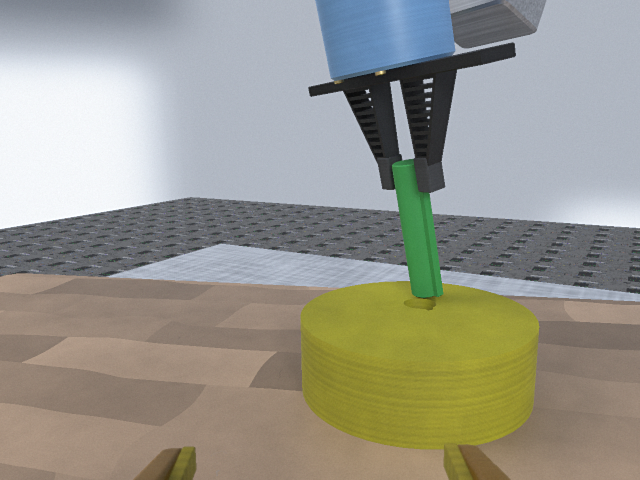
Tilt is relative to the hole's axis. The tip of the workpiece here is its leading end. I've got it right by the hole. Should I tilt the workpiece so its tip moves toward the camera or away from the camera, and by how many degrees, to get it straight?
Tip toward the camera, 7°
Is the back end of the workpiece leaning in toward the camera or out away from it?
toward
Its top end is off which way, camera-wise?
Toward the camera.
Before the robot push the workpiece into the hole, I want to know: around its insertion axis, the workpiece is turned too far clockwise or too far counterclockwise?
Too far counterclockwise
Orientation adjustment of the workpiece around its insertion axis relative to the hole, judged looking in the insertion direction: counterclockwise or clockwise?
clockwise
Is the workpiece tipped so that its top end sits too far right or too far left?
left
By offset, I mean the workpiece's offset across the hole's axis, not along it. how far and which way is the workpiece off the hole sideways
4 mm right
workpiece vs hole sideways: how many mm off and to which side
4 mm, right
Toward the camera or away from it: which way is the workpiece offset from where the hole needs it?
Away
